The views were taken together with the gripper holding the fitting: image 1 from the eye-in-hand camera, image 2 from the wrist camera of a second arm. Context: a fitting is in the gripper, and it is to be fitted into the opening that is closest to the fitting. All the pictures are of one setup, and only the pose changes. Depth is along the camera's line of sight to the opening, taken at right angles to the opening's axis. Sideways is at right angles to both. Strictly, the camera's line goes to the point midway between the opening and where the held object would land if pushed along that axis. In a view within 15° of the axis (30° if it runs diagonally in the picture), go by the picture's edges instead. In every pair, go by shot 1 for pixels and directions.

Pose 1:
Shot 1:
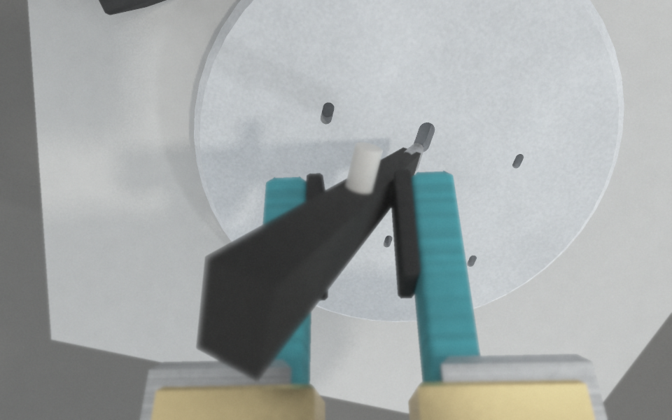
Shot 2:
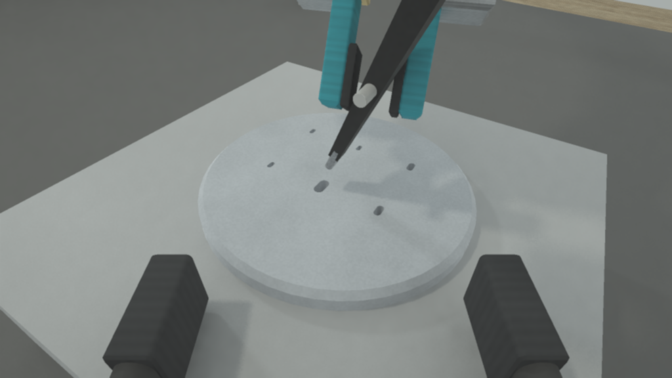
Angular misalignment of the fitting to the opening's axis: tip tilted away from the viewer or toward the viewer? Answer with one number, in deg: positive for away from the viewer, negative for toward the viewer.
14

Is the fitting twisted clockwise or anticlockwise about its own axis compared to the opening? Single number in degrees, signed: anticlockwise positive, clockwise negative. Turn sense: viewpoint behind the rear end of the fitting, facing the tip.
2

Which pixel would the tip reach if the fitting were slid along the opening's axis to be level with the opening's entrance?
(410, 140)

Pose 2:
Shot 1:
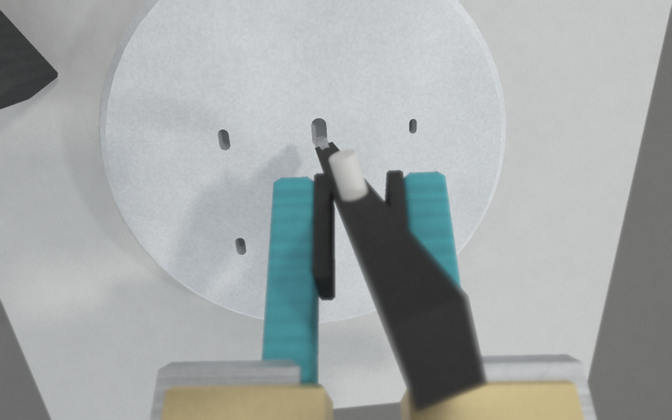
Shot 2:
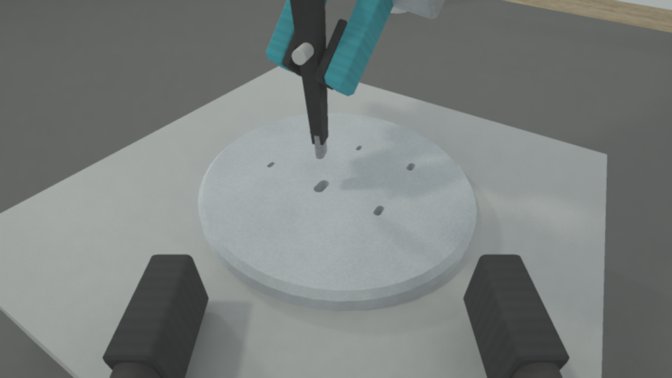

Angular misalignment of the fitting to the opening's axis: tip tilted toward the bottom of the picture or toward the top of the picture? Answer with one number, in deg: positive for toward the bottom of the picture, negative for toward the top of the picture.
0

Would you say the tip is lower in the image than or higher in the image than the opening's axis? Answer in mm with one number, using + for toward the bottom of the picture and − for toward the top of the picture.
0.0

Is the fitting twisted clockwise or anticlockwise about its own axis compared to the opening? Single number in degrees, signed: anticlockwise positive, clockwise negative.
14

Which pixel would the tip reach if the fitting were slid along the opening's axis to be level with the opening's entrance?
(320, 133)

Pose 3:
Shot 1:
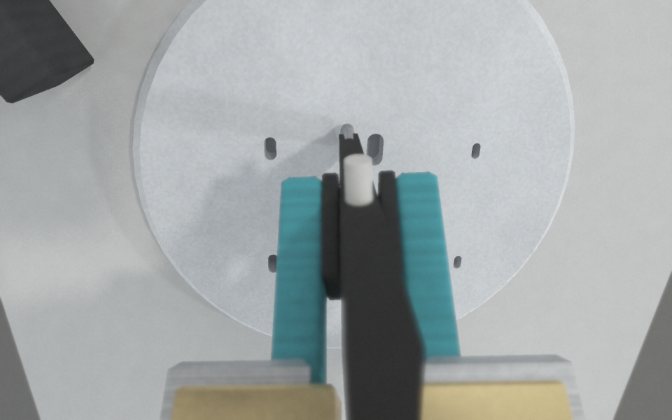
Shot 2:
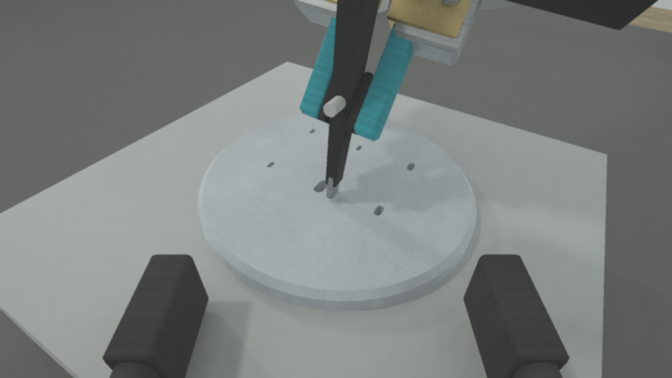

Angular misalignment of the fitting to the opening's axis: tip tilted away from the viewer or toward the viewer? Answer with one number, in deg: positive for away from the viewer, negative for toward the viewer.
-3

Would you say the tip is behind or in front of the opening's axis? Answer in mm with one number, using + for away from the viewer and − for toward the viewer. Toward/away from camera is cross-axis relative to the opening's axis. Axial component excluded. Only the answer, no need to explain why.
-5.0

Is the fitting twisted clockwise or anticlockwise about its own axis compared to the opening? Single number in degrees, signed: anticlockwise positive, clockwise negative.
5

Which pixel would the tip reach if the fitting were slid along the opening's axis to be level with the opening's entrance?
(346, 134)

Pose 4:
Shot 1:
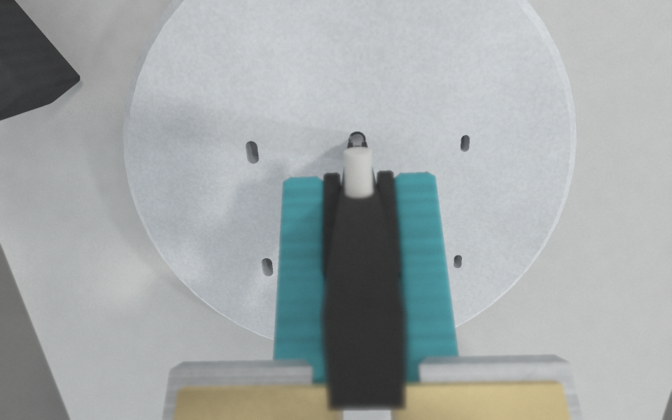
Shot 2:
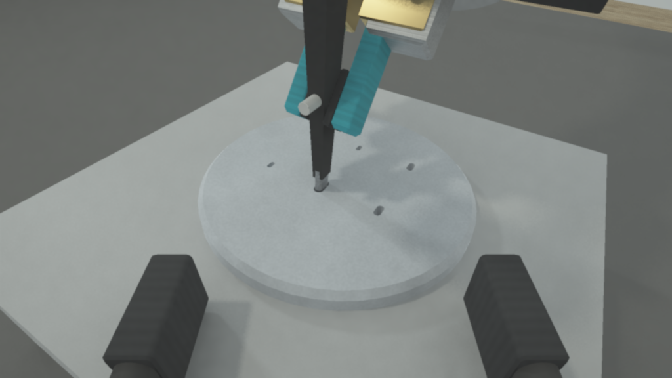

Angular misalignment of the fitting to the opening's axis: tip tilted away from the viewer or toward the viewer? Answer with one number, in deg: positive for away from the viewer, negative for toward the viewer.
0

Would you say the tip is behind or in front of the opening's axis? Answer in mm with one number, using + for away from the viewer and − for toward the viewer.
0.0

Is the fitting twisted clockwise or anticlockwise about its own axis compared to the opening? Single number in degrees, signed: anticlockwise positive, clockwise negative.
0

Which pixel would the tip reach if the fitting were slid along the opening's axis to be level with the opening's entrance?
(357, 148)

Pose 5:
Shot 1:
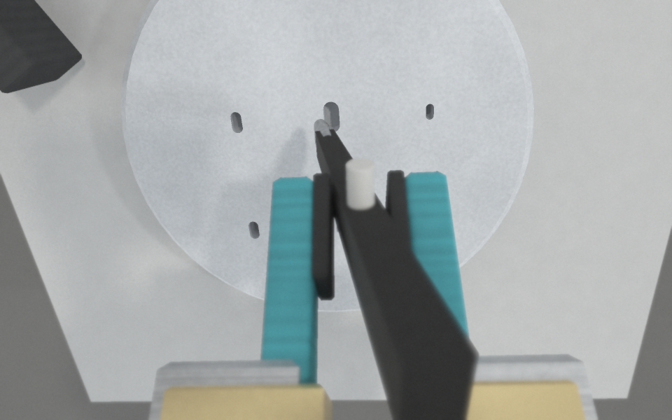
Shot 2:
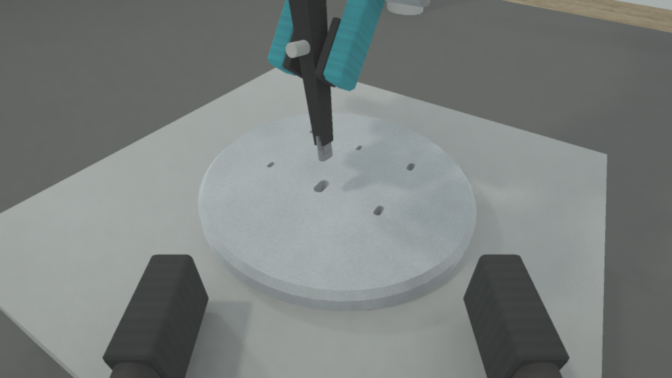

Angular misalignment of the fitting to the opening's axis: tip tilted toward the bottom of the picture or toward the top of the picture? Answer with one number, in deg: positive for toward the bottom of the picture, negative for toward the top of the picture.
-7

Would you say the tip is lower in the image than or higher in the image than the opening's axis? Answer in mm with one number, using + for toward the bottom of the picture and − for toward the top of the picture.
0.1

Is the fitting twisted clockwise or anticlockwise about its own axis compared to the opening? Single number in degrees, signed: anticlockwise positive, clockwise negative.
-1

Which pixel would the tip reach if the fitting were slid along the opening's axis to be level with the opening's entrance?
(325, 117)

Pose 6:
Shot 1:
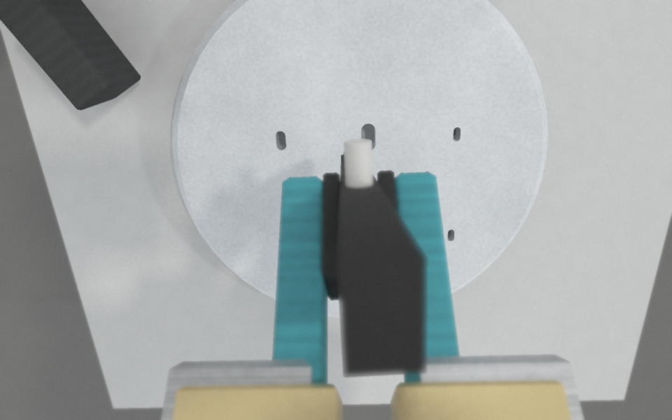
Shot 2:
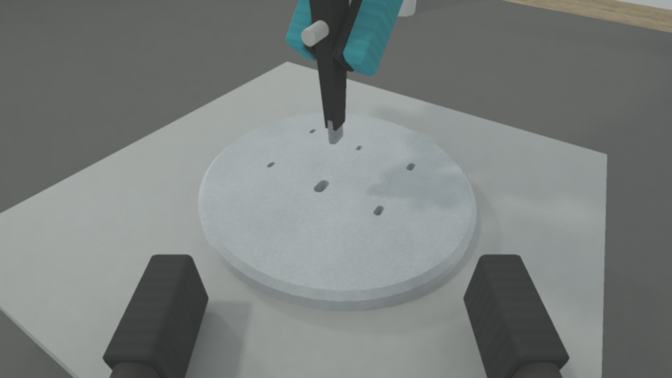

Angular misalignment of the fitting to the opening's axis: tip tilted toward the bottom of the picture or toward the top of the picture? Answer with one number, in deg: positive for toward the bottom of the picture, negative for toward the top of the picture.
5

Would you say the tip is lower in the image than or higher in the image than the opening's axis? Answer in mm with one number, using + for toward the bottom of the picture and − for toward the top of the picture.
0.1

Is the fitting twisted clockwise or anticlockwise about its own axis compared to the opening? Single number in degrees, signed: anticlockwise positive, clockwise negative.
1

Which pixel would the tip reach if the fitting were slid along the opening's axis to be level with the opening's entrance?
(349, 137)
